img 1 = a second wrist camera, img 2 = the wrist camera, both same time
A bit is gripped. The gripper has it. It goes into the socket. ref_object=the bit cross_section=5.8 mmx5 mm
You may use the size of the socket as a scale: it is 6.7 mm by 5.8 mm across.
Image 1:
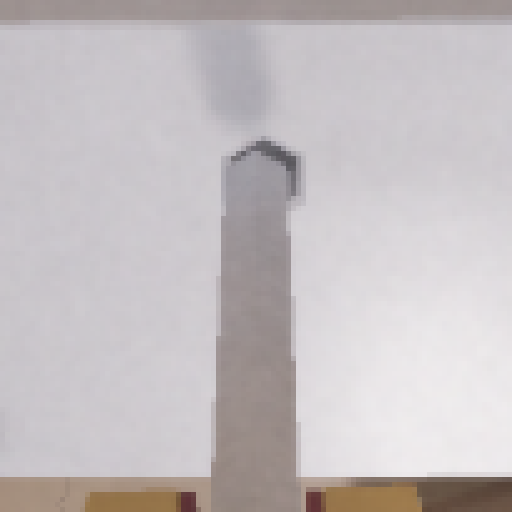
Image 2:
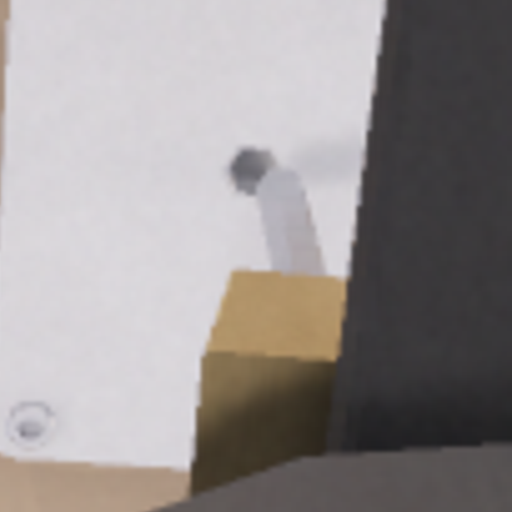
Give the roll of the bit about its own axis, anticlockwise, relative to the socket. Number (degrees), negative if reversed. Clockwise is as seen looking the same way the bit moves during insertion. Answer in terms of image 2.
1
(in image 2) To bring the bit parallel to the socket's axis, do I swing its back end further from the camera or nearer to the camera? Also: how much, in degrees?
0°
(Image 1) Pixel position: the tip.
[255, 183]
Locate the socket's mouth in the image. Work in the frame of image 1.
[264, 179]
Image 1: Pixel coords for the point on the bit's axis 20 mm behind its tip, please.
[255, 297]
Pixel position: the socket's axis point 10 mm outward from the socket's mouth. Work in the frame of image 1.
[264, 229]
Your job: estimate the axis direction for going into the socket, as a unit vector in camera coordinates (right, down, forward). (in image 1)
[0.01, -0.62, 0.78]
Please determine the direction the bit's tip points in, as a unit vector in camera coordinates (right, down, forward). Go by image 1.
[0.01, -0.62, 0.78]
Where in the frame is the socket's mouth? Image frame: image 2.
[254, 174]
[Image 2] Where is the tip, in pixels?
[279, 188]
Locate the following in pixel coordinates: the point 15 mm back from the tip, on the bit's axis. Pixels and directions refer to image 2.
[290, 233]
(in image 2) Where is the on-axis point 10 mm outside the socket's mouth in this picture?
[260, 201]
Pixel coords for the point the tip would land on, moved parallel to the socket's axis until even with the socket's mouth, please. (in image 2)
[275, 170]
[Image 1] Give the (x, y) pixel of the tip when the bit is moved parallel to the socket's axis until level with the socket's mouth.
[255, 151]
